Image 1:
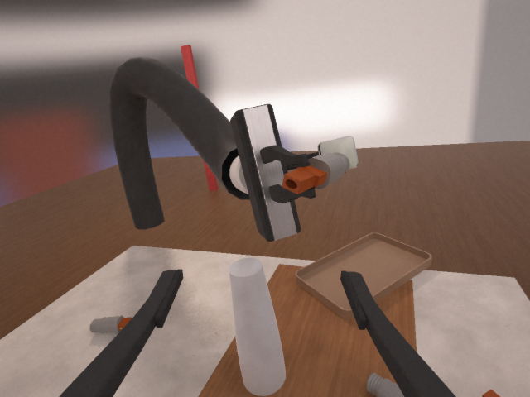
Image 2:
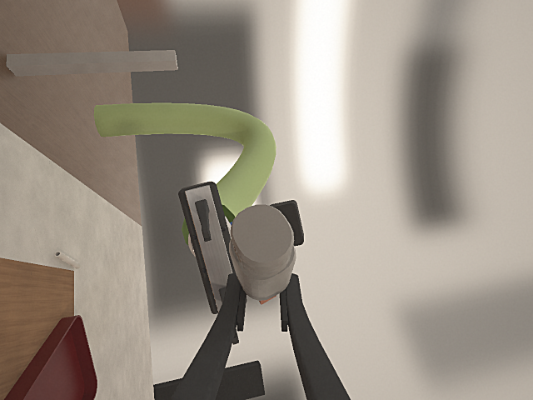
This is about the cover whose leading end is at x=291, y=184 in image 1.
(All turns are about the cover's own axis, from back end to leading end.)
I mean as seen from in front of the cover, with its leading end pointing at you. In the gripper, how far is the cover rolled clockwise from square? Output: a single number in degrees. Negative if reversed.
30
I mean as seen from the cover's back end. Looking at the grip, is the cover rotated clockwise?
No
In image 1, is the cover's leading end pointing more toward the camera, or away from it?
Toward
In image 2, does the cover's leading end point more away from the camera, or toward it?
Away
